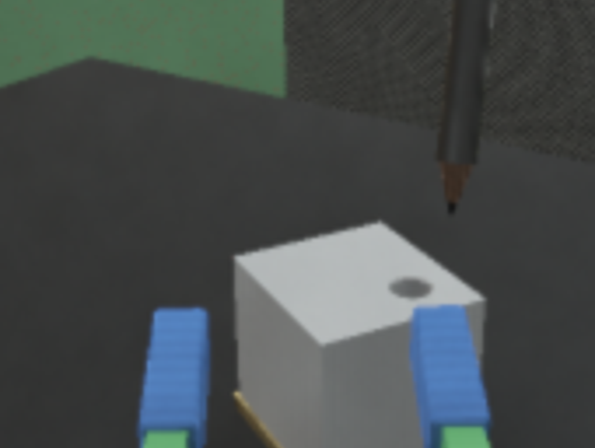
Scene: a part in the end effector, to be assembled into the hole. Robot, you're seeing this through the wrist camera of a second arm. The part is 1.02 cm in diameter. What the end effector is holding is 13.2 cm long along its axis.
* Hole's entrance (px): (411, 287)
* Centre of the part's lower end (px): (450, 214)
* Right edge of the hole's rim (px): (432, 288)
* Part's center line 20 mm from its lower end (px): (459, 133)
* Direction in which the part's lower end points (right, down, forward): [-0.09, 0.99, 0.12]
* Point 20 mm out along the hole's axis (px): (412, 216)
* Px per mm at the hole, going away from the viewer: 1.9
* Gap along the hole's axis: 22 mm
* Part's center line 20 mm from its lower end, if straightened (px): (453, 138)
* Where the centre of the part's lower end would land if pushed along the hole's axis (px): (447, 292)
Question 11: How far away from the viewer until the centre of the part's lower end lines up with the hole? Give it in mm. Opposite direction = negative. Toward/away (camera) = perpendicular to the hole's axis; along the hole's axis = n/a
2
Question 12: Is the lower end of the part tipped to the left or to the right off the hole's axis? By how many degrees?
4 degrees left
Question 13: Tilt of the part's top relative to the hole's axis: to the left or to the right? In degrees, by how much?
4 degrees right
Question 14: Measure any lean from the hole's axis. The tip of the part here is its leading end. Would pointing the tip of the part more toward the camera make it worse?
Yes
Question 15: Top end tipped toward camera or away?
away
